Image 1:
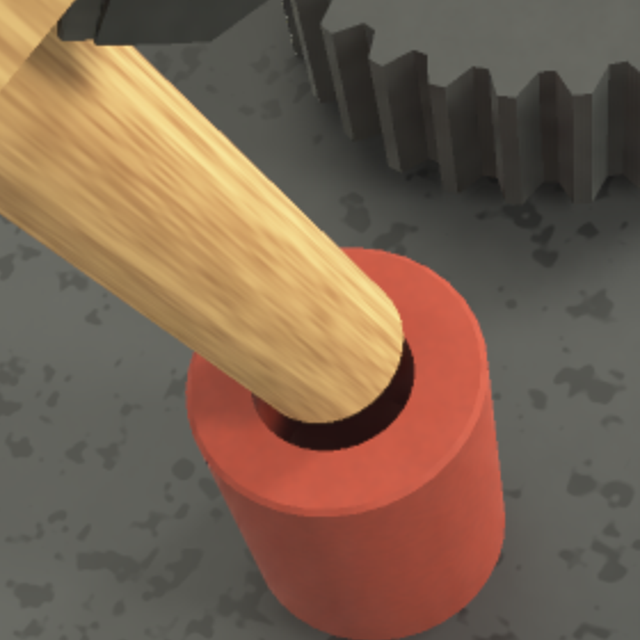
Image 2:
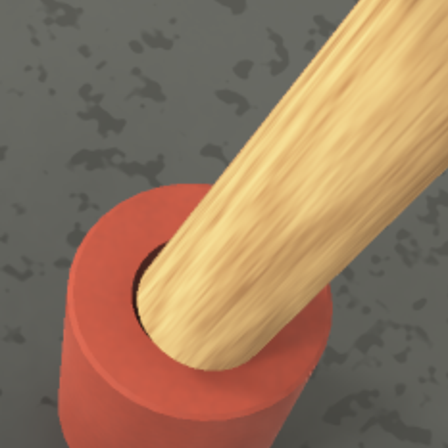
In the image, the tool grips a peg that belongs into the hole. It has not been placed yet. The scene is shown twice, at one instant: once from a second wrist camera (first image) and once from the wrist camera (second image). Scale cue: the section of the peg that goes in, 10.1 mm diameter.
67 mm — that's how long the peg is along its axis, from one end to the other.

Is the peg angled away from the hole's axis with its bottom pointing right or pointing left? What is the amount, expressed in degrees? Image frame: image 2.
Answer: Left, 12 degrees

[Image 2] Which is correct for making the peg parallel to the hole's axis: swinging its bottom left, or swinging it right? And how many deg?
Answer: Right, 12 degrees

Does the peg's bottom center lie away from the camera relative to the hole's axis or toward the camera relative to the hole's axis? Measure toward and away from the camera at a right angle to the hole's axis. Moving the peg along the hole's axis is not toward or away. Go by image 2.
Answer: Toward

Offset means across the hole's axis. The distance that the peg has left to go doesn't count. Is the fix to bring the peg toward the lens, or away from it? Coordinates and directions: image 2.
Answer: Away from the lens, 1.4 mm.

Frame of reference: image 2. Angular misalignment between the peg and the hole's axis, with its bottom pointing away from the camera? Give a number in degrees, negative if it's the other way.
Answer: -8

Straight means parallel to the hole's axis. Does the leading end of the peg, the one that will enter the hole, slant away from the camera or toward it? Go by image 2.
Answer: toward
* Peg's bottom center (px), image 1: [326, 348]
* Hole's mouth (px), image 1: [331, 377]
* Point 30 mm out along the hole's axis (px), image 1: [259, 138]
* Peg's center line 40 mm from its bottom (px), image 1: [41, 112]
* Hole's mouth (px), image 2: [204, 297]
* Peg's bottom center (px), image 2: [205, 308]
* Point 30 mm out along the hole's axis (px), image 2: [259, 123]
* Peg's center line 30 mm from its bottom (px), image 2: [375, 119]
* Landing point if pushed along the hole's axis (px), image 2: [203, 315]
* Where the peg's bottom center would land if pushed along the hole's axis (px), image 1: [329, 357]

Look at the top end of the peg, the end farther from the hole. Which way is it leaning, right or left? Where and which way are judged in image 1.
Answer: Left
